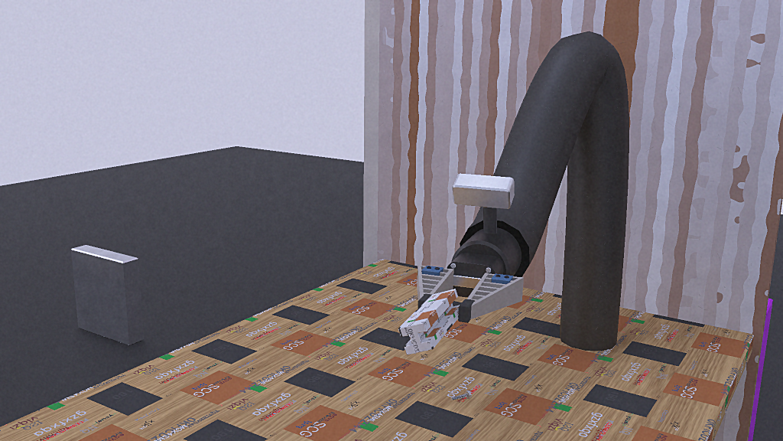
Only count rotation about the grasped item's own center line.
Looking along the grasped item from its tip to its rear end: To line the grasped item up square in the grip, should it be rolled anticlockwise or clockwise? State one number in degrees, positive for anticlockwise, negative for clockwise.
-21

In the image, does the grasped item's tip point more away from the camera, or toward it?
toward

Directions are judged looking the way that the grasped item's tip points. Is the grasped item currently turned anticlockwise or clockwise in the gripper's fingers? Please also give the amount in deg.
21 degrees clockwise

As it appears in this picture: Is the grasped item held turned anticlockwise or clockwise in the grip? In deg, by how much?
21 degrees anticlockwise
